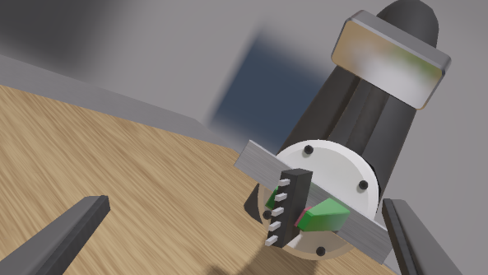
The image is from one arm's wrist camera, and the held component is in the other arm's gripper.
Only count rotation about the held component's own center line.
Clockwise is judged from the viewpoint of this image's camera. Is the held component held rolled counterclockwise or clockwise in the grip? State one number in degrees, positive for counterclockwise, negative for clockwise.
19
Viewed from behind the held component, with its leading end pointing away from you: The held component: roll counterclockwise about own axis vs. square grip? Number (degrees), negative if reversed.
-19
